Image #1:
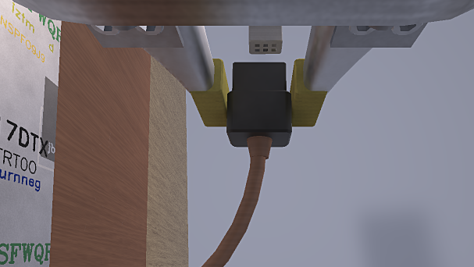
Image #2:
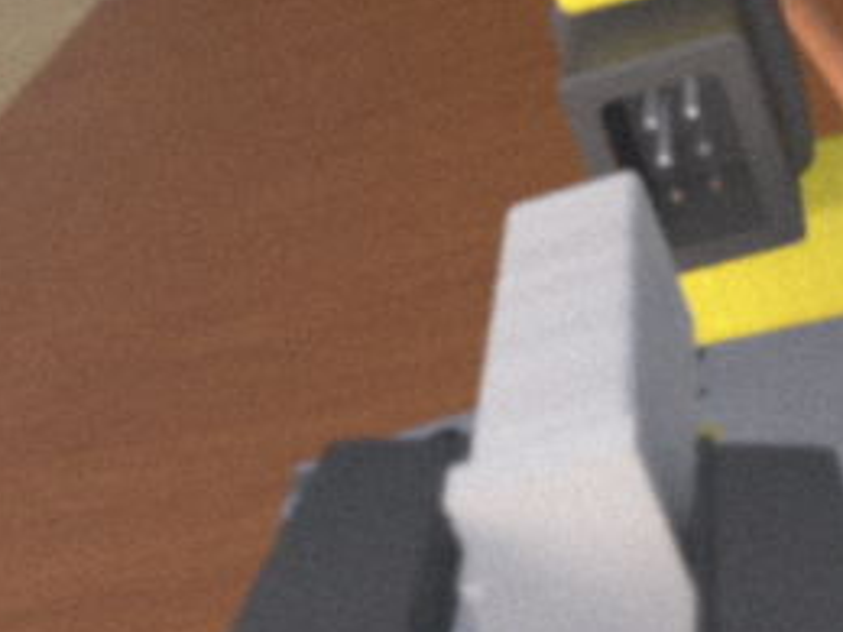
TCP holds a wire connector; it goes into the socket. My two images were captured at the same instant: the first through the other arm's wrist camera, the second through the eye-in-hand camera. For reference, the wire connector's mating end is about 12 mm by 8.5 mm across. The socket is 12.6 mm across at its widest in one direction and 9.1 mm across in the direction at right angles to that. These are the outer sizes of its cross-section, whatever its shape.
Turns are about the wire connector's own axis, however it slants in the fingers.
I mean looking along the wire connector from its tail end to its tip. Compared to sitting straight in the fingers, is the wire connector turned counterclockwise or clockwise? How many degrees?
19° counterclockwise
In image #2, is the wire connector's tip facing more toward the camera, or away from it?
Away
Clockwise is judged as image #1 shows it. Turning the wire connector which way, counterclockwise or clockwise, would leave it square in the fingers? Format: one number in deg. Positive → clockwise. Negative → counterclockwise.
-19
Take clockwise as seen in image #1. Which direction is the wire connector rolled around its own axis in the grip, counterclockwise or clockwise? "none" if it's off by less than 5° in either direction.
Clockwise
